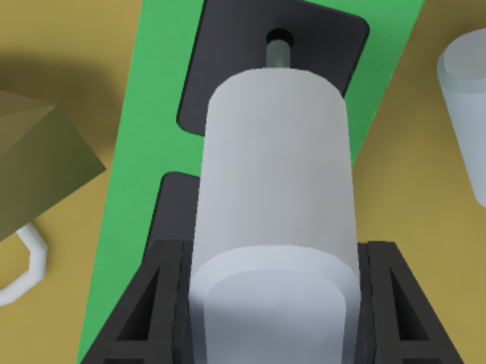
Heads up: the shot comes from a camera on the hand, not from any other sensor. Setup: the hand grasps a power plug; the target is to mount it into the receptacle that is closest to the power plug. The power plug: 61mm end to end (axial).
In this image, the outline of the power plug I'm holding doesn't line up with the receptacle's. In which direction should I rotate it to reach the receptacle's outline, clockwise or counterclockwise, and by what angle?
Clockwise, 14°.
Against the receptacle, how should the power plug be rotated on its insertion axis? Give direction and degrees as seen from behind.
Clockwise 14°
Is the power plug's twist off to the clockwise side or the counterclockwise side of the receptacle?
counterclockwise
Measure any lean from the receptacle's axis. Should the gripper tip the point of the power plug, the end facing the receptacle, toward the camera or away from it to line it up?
Toward the camera
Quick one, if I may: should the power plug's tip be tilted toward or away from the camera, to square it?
Toward
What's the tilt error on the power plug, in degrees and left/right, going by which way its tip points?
5° left
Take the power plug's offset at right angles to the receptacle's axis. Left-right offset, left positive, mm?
-2.2 mm
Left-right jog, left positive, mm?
2.2 mm
